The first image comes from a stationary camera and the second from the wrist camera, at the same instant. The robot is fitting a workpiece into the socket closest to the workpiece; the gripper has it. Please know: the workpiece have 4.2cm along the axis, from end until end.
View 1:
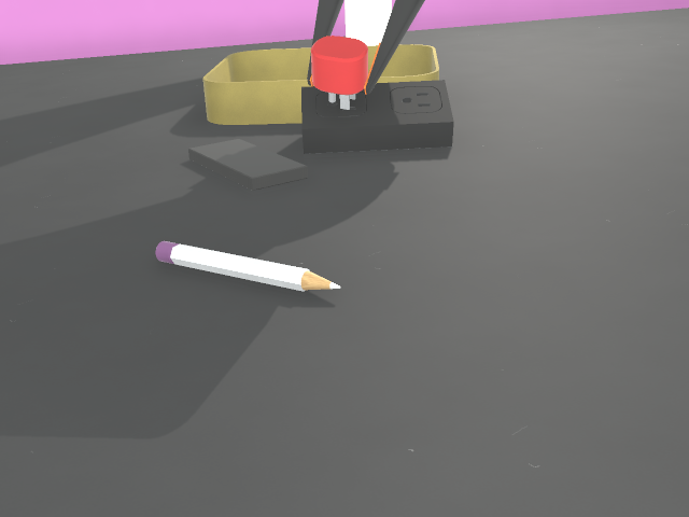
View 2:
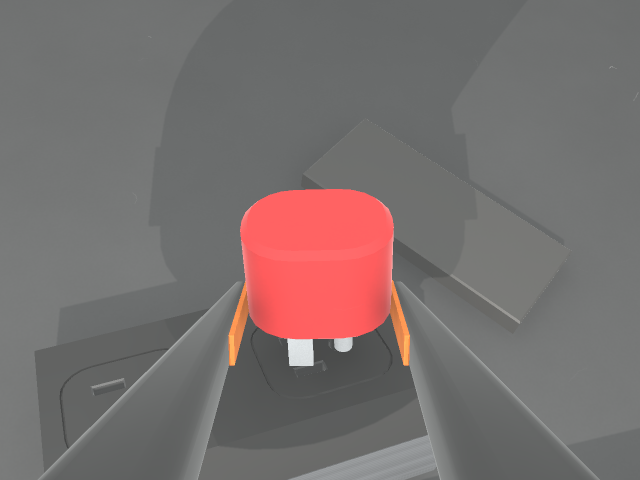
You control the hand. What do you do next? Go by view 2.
Roll the workpiece 21 deg anticlockwise, as seen from its back end. Then guide it straight in.

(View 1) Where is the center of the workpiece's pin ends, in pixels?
[340, 102]

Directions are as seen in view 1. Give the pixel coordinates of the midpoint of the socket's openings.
[341, 103]

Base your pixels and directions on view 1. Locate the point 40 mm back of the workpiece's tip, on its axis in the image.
[339, 49]

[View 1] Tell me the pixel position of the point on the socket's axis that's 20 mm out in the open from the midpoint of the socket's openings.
[340, 77]

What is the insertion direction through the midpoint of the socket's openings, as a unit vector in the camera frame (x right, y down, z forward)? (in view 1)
[0.04, 0.71, 0.70]

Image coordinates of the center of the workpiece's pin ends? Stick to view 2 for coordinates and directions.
[321, 347]

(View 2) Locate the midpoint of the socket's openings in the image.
[320, 348]

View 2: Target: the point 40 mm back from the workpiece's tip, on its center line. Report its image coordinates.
[316, 223]

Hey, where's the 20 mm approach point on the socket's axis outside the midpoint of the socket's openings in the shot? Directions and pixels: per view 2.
[319, 289]

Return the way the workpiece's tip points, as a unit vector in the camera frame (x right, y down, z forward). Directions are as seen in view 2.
[0.03, 0.81, 0.58]

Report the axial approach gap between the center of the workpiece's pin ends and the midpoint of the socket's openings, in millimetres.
0 mm

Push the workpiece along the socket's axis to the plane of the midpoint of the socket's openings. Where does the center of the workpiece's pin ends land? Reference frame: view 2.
[321, 348]

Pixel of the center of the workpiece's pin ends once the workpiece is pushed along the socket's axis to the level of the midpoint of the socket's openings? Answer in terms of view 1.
[340, 103]
